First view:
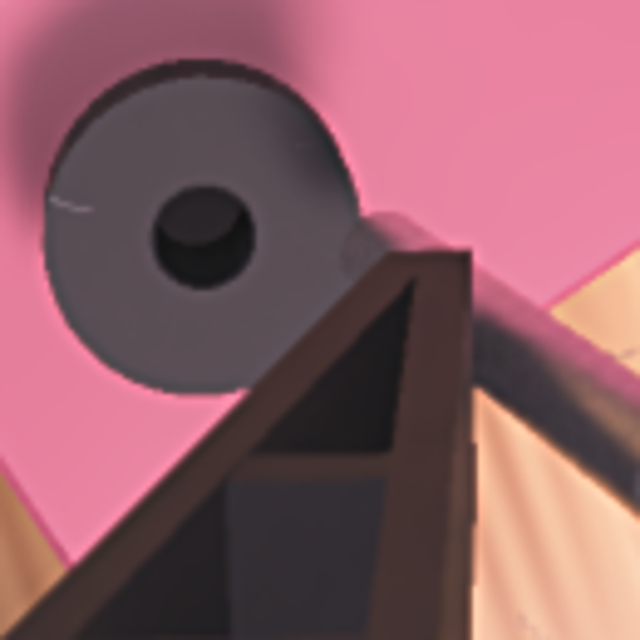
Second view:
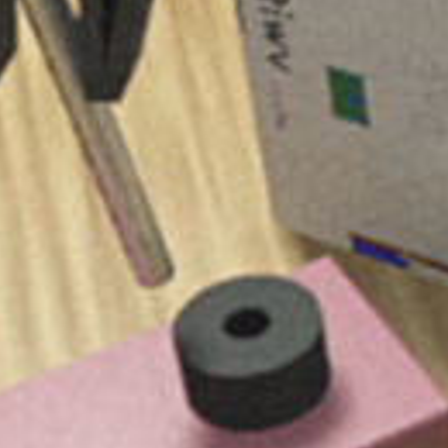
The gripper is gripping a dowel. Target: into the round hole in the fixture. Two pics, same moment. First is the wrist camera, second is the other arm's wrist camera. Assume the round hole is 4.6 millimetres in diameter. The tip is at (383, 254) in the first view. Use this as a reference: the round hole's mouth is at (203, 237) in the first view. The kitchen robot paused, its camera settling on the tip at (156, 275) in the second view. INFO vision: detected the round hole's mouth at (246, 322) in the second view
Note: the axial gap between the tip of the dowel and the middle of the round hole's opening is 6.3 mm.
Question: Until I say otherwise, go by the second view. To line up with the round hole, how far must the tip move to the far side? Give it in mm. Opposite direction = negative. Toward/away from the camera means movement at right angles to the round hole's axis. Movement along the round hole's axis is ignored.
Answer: -2.4
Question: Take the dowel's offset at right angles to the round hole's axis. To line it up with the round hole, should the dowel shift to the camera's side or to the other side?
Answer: the camera's side
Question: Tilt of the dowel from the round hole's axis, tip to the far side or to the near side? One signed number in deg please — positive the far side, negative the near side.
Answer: -2
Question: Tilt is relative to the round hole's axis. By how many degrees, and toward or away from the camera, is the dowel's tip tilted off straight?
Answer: 2 degrees, toward the camera.
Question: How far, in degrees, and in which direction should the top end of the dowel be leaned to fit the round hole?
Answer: 7° to the right
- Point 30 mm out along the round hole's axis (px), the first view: (229, 359)
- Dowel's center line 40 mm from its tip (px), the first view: (626, 435)
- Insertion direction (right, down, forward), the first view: [-0.13, 0.01, 0.99]
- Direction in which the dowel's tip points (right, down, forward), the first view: [-0.26, 0.01, 0.97]
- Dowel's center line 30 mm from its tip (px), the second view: (51, 17)
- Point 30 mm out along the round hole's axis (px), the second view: (197, 71)
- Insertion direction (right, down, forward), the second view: [0.06, 0.78, 0.62]
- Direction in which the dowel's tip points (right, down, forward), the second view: [0.19, 0.77, 0.61]
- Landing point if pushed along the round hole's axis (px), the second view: (167, 324)
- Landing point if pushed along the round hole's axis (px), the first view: (372, 232)
